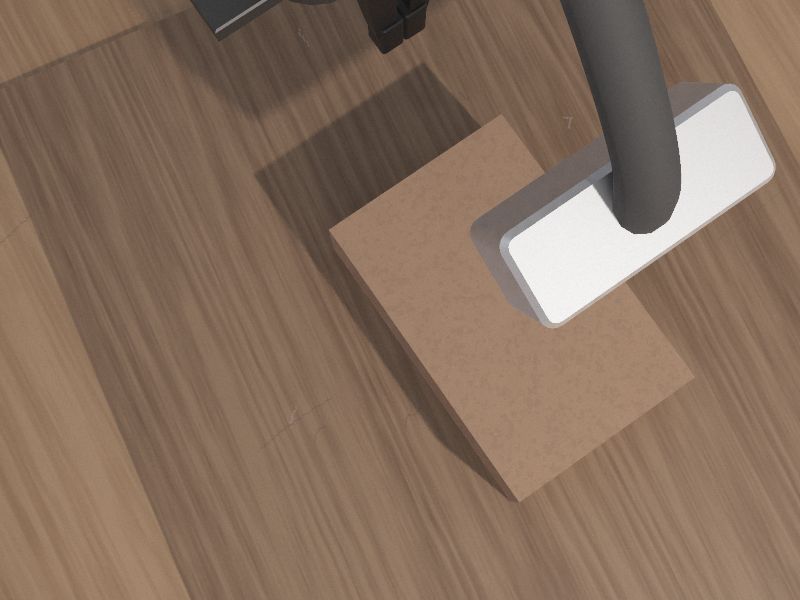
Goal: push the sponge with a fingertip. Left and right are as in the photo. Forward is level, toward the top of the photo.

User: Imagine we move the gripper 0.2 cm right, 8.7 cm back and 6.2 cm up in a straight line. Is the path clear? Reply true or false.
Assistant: true
